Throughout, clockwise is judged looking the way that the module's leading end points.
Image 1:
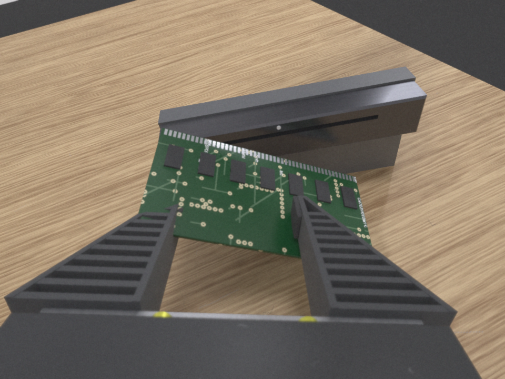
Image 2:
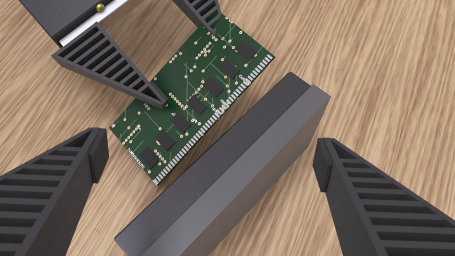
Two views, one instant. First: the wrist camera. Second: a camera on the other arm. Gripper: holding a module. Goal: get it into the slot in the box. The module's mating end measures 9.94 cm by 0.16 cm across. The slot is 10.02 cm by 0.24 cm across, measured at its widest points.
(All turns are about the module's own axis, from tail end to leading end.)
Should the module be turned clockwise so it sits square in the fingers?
no
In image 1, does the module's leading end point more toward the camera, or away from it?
away
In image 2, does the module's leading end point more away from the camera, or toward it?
toward
